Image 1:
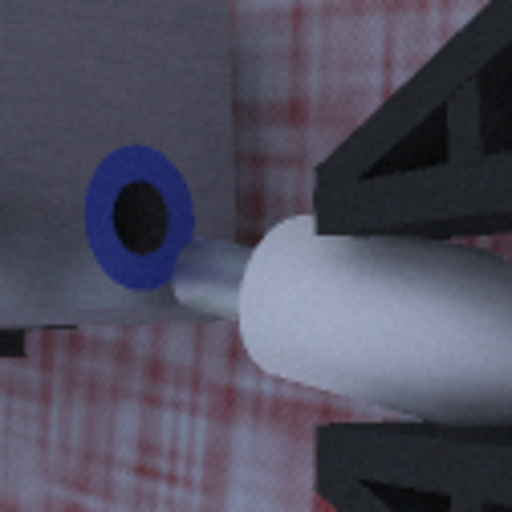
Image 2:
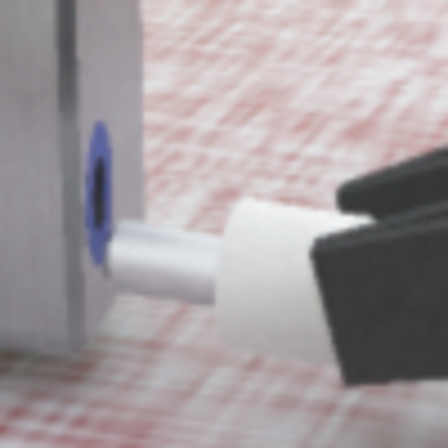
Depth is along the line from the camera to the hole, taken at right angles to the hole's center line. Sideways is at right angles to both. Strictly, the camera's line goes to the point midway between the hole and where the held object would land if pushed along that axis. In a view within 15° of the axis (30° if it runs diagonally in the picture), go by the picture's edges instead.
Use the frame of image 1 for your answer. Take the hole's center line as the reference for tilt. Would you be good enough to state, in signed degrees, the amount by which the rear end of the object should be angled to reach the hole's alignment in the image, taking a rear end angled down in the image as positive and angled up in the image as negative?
-11°
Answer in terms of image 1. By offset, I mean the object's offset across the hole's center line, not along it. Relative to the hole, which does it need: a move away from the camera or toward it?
toward
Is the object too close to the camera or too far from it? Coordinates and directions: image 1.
Too far
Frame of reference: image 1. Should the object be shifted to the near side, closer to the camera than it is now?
Yes
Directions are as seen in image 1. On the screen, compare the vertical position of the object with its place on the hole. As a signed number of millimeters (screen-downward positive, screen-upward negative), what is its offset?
+4 mm
